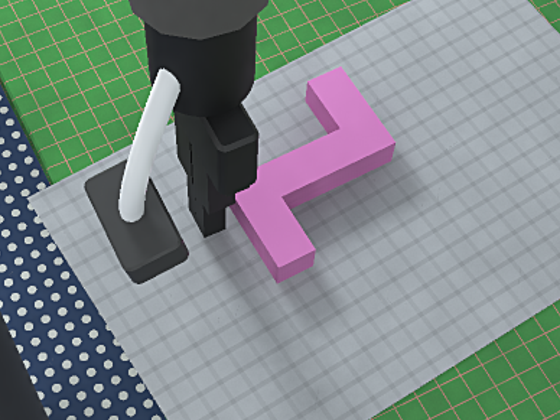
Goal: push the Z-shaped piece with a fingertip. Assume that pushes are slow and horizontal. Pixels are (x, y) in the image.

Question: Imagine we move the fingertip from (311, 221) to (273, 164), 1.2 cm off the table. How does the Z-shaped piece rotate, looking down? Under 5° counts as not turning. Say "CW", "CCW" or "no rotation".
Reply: CW
